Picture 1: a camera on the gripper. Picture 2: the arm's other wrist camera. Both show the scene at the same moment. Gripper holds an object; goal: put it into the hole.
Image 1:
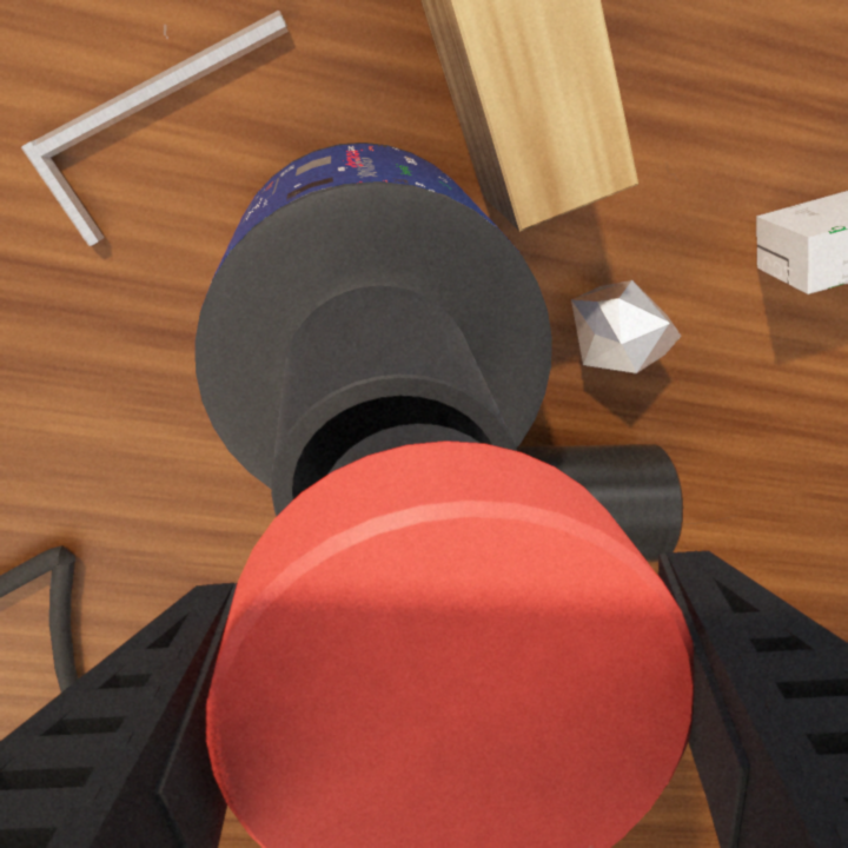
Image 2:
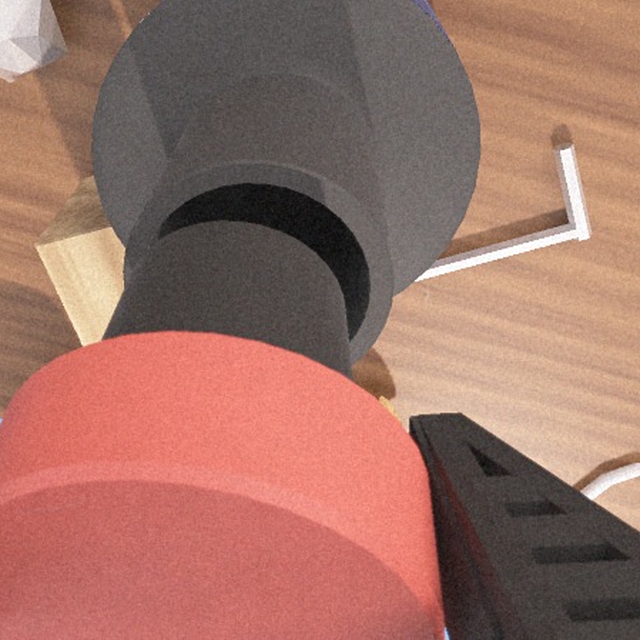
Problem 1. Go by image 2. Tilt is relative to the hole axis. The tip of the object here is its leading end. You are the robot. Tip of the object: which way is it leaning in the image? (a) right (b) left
b
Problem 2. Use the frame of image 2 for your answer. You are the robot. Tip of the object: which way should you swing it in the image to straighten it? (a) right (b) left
a
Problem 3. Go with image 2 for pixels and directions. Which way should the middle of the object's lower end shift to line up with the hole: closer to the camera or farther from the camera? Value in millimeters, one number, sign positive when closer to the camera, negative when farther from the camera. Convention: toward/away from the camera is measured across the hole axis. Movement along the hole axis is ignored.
-0.2
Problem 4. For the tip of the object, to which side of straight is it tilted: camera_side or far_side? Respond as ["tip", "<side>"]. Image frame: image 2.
["tip", "camera_side"]
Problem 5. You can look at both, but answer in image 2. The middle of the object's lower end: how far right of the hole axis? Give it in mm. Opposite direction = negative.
-2.2
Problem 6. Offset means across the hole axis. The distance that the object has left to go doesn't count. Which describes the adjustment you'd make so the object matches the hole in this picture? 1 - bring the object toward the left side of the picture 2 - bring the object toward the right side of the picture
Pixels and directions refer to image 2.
2
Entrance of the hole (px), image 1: (398, 490)
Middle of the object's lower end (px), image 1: (416, 519)
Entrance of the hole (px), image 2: (253, 289)
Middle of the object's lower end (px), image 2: (233, 312)
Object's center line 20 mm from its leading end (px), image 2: (215, 422)
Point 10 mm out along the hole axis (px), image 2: (246, 326)
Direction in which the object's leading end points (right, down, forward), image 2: [0.17, -0.63, 0.76]
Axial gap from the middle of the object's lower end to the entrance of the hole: 7.7 mm
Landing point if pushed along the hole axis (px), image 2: (239, 284)
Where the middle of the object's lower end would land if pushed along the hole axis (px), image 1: (411, 492)
